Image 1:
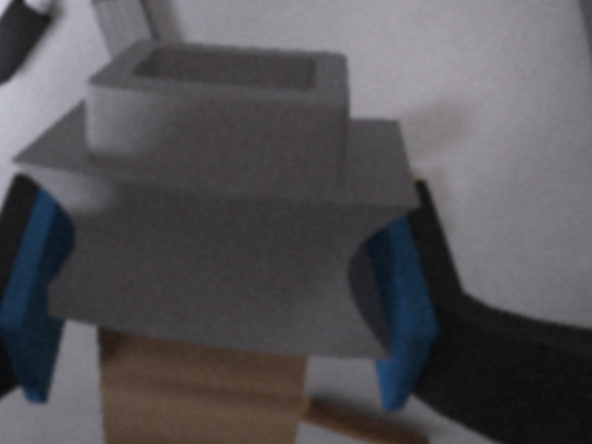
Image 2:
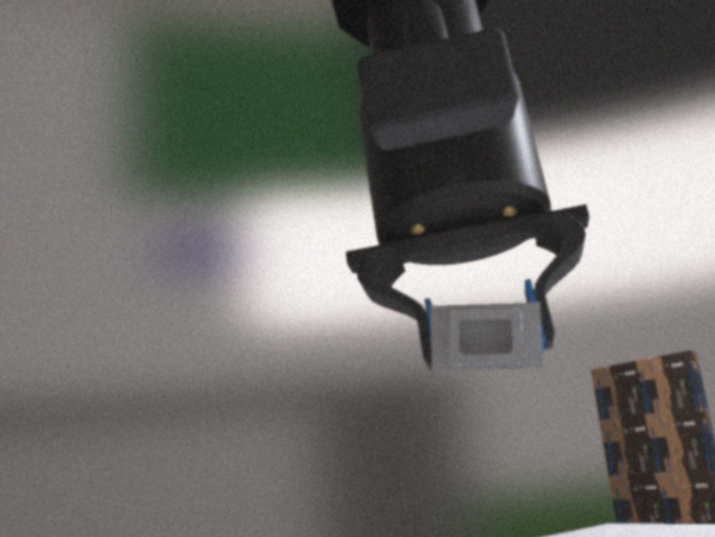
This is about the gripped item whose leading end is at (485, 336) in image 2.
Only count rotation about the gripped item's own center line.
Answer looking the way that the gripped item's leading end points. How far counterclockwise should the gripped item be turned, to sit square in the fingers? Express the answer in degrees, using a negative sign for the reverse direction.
-9
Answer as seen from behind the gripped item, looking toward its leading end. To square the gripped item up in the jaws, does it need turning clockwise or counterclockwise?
clockwise
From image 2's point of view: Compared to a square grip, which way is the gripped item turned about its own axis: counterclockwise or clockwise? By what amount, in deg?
9° clockwise
